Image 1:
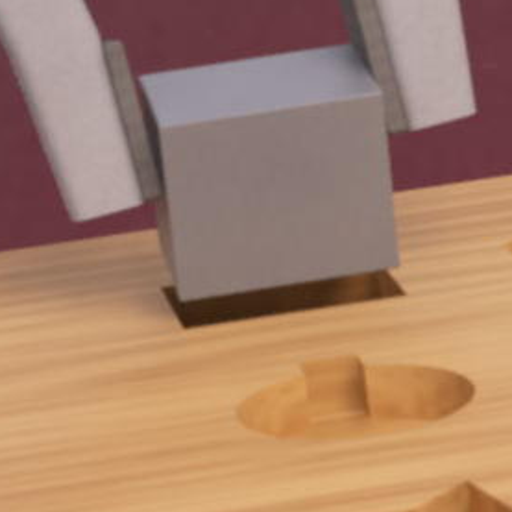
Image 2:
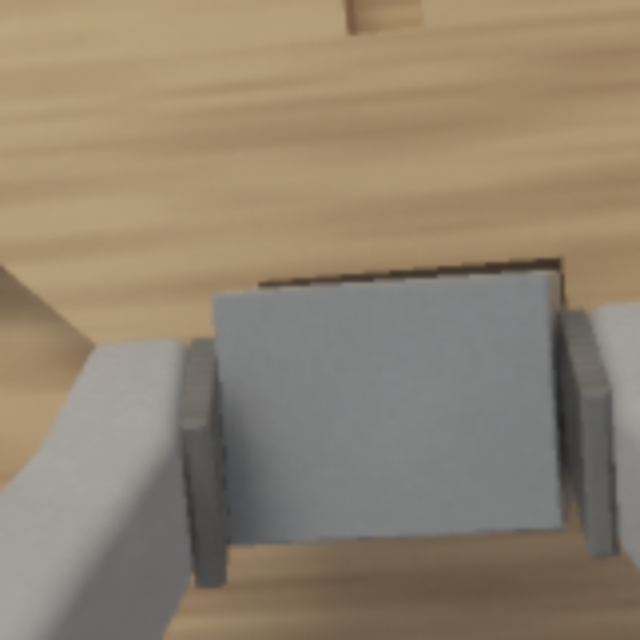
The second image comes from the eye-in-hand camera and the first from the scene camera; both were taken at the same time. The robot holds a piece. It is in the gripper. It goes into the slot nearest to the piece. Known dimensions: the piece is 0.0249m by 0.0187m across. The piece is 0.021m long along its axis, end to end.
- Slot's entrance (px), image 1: (281, 291)
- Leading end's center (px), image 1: (277, 256)
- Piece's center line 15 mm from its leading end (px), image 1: (263, 133)
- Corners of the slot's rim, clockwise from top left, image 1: (160, 287), (374, 254), (407, 295), (183, 329)
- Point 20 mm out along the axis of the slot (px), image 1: (261, 121)
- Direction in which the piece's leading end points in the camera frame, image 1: [0.12, 0.92, 0.36]
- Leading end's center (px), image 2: (414, 393)
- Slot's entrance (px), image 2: (419, 383)
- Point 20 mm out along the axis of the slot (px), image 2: (392, 429)
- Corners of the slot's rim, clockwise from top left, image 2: (257, 282), (561, 257), (582, 486), (280, 507)
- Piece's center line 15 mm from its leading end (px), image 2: (394, 405)
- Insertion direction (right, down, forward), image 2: [0.12, -0.11, 0.99]
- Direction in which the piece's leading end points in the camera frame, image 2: [0.12, 0.01, 0.99]
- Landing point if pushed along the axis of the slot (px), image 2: (419, 384)
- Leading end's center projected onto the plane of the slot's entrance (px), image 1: (281, 291)

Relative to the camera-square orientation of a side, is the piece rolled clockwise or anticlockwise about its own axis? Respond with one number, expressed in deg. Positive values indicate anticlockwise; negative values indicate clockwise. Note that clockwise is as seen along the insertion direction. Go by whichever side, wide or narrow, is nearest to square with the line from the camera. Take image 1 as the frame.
7

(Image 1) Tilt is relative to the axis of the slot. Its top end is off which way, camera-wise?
Toward the camera.

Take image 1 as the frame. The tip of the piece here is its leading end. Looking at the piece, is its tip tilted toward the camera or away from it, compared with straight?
away
